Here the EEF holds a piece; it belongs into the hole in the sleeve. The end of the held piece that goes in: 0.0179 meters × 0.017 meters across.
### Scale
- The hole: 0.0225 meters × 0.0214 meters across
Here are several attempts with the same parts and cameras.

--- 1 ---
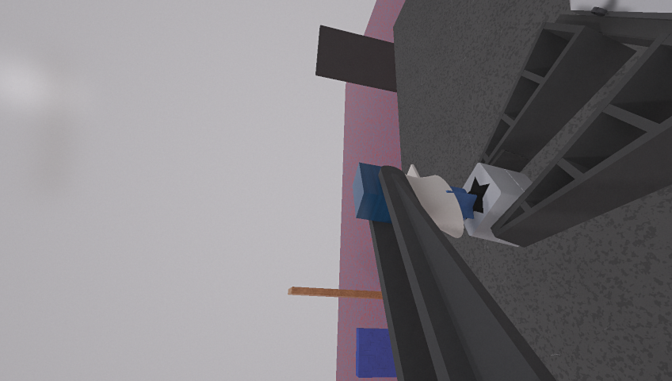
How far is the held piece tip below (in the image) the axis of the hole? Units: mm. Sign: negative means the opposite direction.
5.0
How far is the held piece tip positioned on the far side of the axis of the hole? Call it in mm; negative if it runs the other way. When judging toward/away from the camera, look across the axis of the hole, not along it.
0.5
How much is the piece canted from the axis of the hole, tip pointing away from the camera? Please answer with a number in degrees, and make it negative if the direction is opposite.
3.4
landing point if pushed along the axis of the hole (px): (471, 207)
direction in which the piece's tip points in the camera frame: [0.98, 0.16, 0.12]

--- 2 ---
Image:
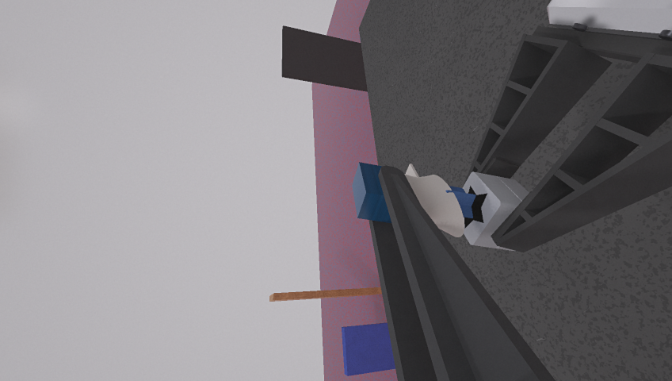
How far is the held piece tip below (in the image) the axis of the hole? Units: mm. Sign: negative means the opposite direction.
0.0
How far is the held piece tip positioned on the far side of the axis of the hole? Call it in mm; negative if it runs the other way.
0.0
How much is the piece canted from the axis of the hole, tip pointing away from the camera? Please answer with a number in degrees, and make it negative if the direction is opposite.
0.0
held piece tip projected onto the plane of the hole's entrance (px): (472, 207)
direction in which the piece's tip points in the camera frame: [0.97, 0.16, 0.16]

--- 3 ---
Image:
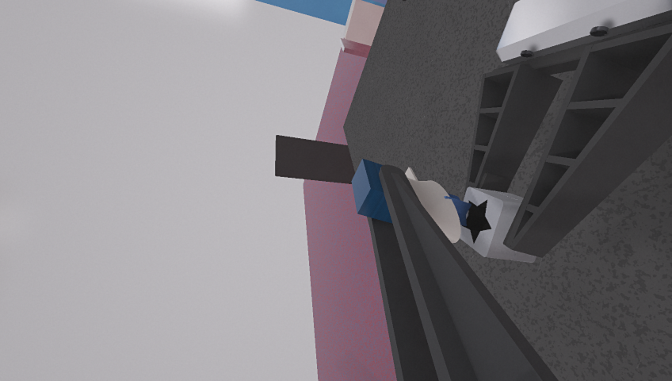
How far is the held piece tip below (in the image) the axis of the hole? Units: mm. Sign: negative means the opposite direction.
-1.4
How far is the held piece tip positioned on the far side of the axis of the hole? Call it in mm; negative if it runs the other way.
7.3
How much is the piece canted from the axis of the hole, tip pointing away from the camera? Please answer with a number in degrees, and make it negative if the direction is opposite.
6.6
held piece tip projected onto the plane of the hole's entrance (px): (467, 215)
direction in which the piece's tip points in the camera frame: [0.93, 0.27, 0.24]

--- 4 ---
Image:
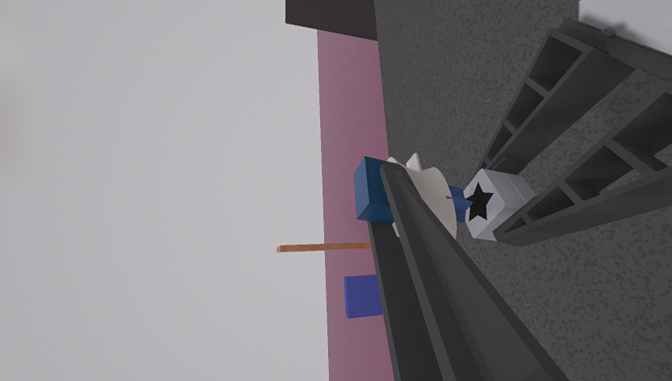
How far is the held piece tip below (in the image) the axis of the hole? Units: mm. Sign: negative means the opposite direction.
3.3
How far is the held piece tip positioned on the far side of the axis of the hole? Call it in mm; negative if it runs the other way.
-3.2
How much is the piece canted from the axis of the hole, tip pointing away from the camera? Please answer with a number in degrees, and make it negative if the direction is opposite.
5.7
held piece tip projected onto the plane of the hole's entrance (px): (480, 210)
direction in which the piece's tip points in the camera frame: [0.95, 0.18, 0.26]

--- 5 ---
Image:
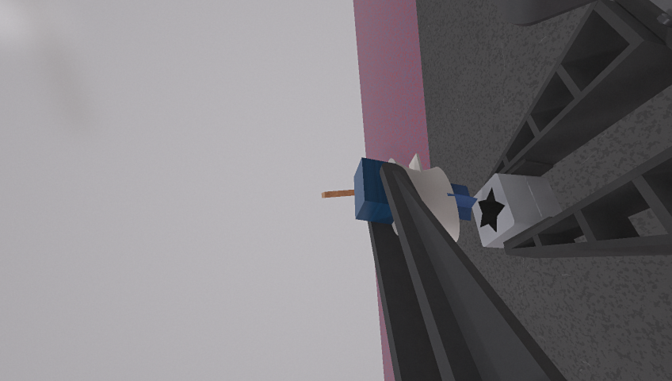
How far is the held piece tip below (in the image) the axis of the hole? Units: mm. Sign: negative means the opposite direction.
-1.9
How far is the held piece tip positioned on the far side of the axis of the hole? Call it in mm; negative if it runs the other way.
1.2
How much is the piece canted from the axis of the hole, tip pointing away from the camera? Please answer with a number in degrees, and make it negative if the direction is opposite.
7.4
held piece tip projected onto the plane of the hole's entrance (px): (488, 206)
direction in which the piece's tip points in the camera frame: [0.97, 0.16, 0.16]
